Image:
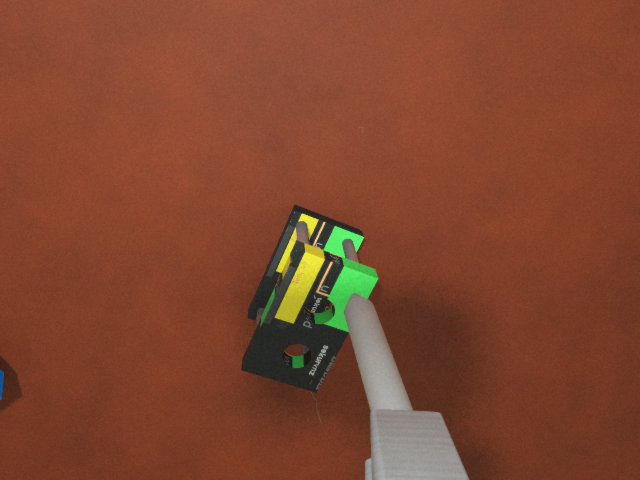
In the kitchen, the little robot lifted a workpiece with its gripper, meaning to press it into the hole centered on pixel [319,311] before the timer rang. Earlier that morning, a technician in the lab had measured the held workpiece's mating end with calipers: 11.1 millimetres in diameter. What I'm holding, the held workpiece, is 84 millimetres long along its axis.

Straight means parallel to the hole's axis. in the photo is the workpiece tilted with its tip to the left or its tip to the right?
left

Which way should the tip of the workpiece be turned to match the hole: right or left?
Right

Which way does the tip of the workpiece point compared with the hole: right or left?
Left

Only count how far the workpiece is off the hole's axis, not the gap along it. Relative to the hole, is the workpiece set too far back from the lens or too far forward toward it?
Too far forward toward the lens, 4.9 mm.

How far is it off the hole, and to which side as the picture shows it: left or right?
13.9 mm to the right

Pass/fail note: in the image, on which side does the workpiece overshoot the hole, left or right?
Right

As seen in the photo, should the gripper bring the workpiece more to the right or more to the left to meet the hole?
It should bring it more to the left.
